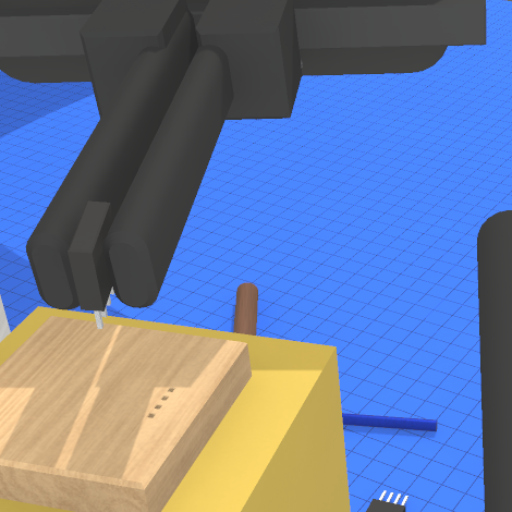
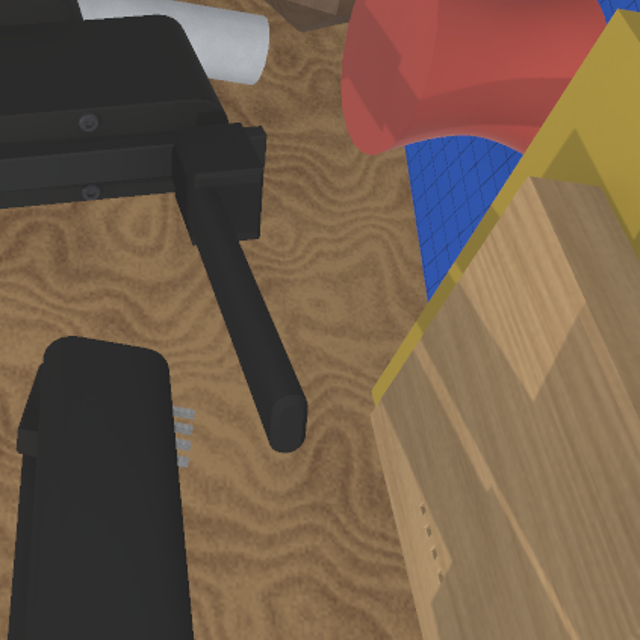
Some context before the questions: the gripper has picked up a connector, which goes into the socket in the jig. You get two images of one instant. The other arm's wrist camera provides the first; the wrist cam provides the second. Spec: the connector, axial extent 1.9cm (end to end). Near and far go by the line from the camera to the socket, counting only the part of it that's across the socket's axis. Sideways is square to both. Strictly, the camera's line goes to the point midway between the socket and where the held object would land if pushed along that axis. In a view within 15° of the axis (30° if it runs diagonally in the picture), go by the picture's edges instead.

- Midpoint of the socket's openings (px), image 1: (161, 402)
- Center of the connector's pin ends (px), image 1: (106, 309)
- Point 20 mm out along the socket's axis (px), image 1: (143, 311)
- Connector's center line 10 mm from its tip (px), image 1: (97, 266)
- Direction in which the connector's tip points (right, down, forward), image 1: [-0.10, 0.71, 0.69]
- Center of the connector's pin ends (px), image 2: (191, 438)
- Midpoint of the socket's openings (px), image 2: (430, 541)
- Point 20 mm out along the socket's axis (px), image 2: (255, 525)
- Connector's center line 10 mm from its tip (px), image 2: (103, 421)
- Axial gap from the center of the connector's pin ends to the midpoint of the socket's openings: 26.4 mm
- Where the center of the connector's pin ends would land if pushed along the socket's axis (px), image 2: (411, 461)
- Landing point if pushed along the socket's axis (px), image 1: (133, 434)
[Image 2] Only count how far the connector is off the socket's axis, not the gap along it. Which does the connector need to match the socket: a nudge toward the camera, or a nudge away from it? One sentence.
It needs a nudge toward the camera.
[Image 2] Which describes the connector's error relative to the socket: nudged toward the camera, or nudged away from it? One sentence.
It's nudged away from the camera.
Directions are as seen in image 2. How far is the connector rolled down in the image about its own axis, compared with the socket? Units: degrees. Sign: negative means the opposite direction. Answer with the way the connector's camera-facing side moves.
-14
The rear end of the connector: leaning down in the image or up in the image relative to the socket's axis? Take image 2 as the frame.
Up
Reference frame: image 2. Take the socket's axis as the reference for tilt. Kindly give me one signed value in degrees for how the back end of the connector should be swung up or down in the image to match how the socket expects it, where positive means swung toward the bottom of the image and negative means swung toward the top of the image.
+5°
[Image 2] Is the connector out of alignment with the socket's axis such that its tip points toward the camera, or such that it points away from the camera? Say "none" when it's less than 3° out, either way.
Toward
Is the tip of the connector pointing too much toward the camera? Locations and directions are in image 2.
Yes
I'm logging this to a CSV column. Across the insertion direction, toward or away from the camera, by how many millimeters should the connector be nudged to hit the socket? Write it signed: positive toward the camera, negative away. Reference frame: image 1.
-7.5
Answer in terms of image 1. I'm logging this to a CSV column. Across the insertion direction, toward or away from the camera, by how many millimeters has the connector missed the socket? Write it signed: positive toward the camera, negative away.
7.5
